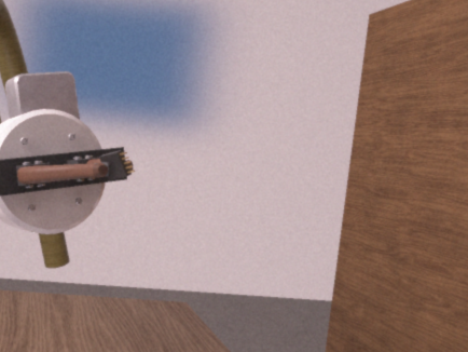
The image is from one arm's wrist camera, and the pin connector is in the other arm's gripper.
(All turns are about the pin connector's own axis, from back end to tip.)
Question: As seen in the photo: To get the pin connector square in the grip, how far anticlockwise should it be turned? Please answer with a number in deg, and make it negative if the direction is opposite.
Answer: -18

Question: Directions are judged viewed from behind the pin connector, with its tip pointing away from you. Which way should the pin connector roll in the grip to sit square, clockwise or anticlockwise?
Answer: Anticlockwise

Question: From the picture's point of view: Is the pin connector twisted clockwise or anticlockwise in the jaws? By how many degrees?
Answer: Anticlockwise, 18 degrees

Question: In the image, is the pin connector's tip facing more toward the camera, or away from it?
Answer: Toward
